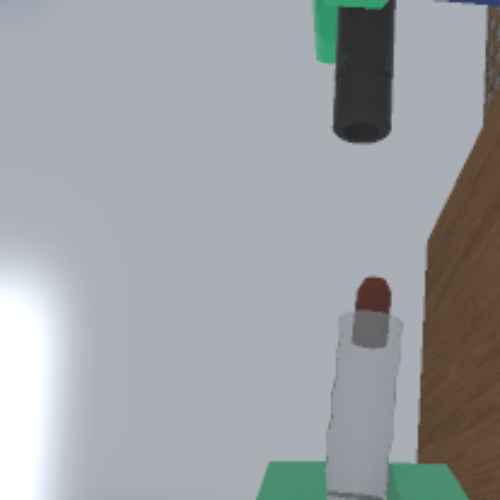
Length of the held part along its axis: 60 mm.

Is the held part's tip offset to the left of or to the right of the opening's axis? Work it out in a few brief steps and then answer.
Tip at (375,280), opening at (361,131)
Gap along the axis ≈ 22.5 mm
Pushed straight in, it lands at (381,117)
Its miss has a component of 19.0 px to the right
Scale that way ≈ 7.33 px/mm
Offset = 19.0 / 7.33 = 2.6 mm
So: Right
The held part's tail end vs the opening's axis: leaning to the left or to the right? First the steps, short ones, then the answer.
Tip at (375,280)
20 mm back along its center line: (360,430)
If it were straight, that would be at (370,432)
The difference has a component of 9.7 px to the left
At about 7.85 px/mm, that's 9.7 / 7.85 = 1.2 mm
Its tail end leans asin(1.2 / 20) = 3° that way, so its tip points to the right
So: Left
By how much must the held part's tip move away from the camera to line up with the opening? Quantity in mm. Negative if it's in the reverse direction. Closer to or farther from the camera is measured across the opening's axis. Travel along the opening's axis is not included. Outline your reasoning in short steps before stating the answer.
Tip at (375,280), opening at (361,131)
Gap along the axis ≈ 22.5 mm
Pushed straight in, it lands at (381,117)
Its miss has a component of 14.9 px nearer to the camera
Scale that way ≈ 3.55 px/mm
Offset = 14.9 / 3.55 = 4.2 mm
So: 4.2
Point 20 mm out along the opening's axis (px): (356,271)
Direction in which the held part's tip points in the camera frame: [0.11, -0.98, 0.17]
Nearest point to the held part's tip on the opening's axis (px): (355,289)
